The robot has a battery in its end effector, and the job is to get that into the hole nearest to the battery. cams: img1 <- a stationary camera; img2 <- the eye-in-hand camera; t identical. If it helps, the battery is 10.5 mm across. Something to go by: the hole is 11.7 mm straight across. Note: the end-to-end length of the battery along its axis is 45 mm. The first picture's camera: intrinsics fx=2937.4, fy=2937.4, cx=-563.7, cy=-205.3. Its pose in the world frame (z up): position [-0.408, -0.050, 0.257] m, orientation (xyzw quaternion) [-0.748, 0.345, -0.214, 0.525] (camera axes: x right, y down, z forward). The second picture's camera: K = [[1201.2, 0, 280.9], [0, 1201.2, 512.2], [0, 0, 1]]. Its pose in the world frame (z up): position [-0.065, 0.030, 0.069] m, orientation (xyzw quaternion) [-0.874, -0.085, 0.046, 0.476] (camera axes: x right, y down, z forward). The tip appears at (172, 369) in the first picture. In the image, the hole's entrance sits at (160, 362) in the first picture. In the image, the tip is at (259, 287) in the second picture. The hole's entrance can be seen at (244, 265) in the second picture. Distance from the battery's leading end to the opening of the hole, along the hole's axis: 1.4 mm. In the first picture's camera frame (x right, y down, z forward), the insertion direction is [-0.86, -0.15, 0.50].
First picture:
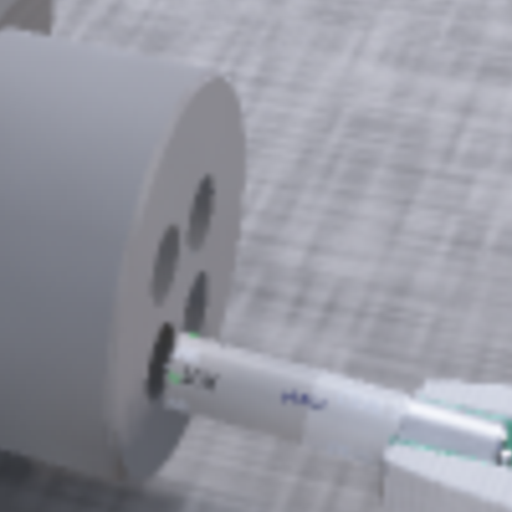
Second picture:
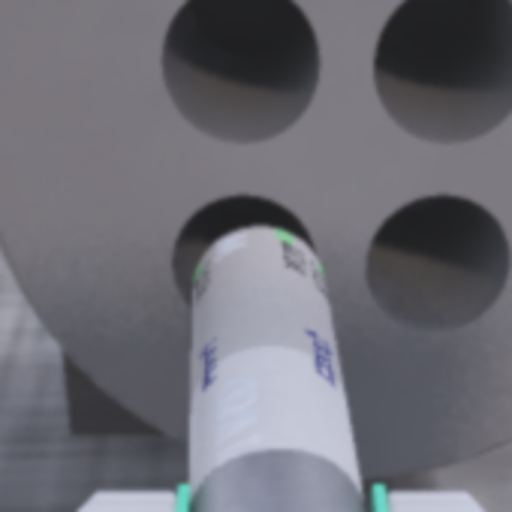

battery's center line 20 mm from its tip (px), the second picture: (269, 419)
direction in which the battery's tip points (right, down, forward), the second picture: [-0.05, -0.59, 0.80]

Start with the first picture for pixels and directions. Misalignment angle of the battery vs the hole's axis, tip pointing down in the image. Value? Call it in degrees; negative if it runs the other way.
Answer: -1.5
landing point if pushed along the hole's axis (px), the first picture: (162, 366)
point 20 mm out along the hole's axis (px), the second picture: (236, 376)

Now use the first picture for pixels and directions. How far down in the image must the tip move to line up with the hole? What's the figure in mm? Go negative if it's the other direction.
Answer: 0
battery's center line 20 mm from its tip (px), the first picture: (317, 410)

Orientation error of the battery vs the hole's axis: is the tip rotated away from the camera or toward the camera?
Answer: toward

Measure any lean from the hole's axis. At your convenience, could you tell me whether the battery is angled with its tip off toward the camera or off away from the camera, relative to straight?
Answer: Toward

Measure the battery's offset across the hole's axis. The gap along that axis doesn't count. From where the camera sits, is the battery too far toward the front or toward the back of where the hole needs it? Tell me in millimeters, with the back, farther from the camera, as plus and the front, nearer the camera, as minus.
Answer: +2 mm

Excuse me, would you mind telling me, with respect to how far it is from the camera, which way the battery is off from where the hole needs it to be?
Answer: Too far from the camera
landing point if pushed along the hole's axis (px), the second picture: (259, 280)
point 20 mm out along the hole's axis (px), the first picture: (304, 399)

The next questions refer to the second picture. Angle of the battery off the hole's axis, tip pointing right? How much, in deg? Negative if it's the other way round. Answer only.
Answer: -3.0

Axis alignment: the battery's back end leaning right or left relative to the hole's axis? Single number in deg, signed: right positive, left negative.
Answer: 3.0
